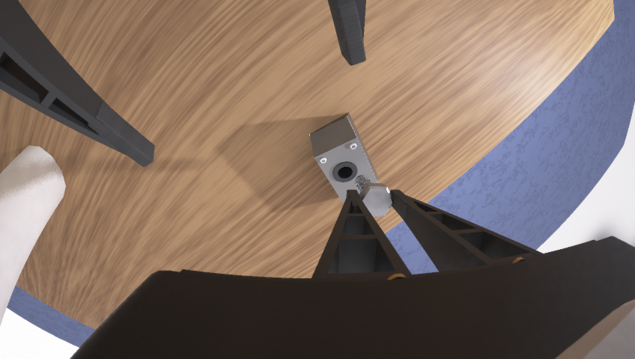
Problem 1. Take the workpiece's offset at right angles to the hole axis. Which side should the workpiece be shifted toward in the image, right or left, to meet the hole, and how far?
Left, 10.8 mm
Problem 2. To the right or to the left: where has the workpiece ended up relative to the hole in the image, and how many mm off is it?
To the right, 10.8 mm
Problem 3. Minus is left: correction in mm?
-10.8 mm
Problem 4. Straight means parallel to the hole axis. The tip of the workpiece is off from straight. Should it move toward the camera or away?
toward
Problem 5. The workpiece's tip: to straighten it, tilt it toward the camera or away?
Toward, by 29°.
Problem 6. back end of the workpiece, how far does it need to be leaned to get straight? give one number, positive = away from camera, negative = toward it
+29°
